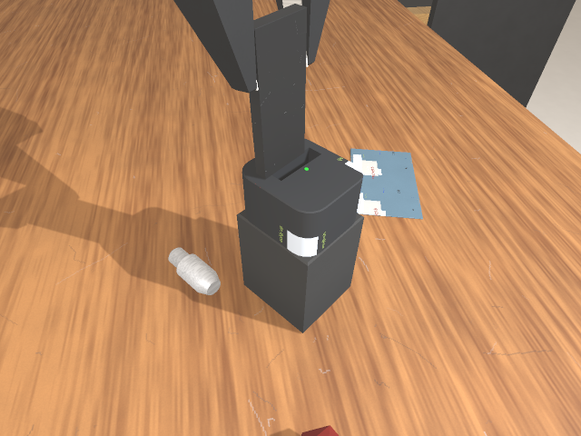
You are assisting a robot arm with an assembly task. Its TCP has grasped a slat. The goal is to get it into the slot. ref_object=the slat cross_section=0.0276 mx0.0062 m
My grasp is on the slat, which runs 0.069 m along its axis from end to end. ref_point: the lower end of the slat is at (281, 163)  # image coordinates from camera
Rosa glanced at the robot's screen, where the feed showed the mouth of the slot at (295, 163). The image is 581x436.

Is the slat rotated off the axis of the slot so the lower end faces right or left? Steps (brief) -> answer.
Lower end at (281, 163)
50 mm back along its center line: (277, 65)
If it were straight, that would be at (281, 63)
The difference has a component of 3.3 px left
At about 2.48 px/mm, that's 3.3 / 2.48 = 1.3 mm
Its rear end leans asin(1.3 / 50) = 1° that way, so its lower end points right
Final answer: right

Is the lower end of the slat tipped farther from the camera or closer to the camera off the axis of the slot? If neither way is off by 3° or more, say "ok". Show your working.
If it were straight, the slat would be seen about 53° from end-on
It's seen about 51° from end-on
Its rear end leans 53 - 51 = 2° closer to the camera, so its lower end points farther from the camera
Final answer: ok

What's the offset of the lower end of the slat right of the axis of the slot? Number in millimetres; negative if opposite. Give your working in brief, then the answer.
Lower end at (281, 163), slot at (295, 163)
Gap along the axis ≈ 0.8 mm
Pushed straight in, it lands at (281, 164)
Its miss has a component of 14.8 px left
Scale that way ≈ 2.03 px/mm
Offset = 14.8 / 2.03 = 7.3 mm
Final answer: -7.3

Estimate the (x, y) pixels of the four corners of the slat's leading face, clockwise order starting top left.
(256, 173), (295, 147), (304, 152), (265, 179)

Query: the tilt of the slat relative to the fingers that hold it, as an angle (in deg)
11
